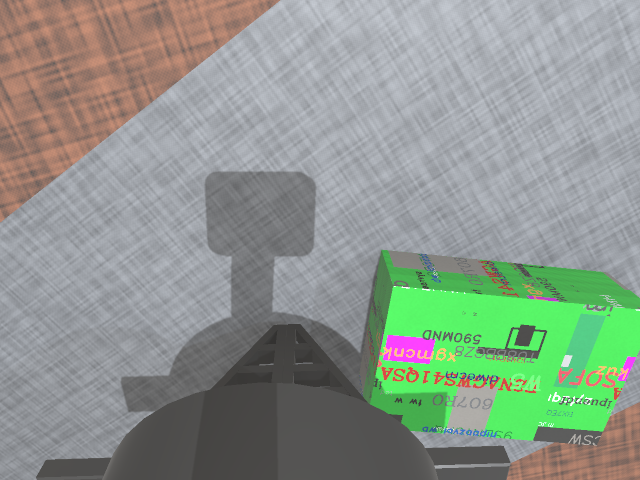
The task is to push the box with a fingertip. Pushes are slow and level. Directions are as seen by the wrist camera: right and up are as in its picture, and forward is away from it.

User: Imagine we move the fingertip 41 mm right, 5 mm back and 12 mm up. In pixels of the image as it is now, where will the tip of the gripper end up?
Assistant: (396, 299)

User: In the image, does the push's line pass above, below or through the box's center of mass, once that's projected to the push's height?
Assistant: Above it

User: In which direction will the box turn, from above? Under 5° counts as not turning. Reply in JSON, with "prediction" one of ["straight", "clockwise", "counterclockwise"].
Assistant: {"prediction": "clockwise"}

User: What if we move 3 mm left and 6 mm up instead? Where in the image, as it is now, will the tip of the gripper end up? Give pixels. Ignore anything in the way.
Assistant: (279, 312)
